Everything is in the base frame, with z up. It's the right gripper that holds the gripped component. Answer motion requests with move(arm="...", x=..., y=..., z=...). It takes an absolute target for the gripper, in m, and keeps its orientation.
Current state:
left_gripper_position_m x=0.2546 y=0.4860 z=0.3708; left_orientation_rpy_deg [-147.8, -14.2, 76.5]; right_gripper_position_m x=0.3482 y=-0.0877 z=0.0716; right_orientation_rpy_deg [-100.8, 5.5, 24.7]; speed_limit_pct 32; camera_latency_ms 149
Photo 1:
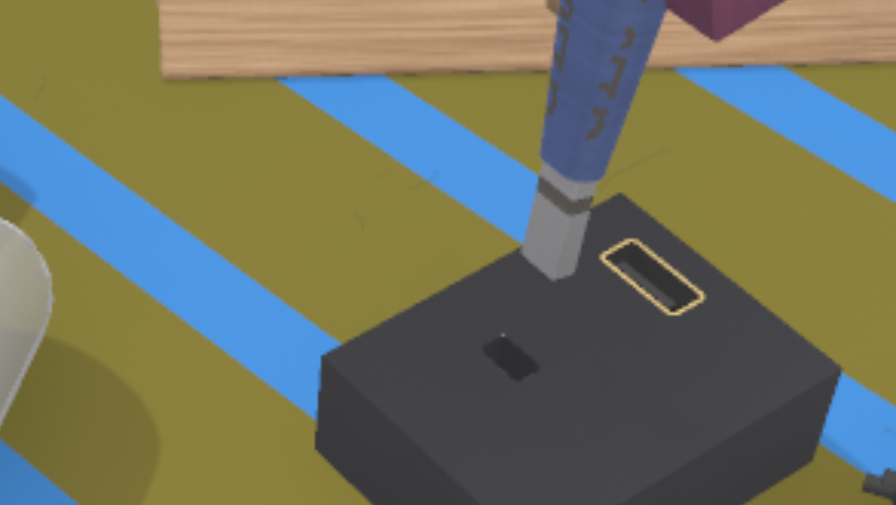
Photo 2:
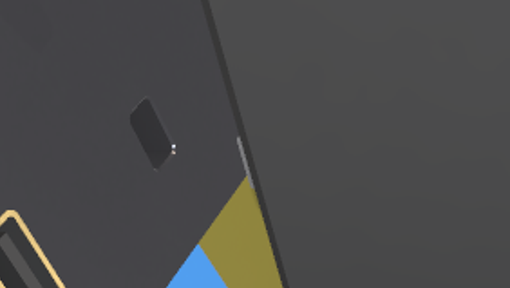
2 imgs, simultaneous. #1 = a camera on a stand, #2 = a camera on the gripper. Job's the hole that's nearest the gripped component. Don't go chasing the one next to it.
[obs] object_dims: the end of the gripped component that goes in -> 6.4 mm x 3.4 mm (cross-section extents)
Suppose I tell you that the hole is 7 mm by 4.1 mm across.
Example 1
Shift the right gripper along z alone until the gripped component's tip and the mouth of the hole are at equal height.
move(arm="right", x=0.3482, y=-0.0877, z=0.0578)
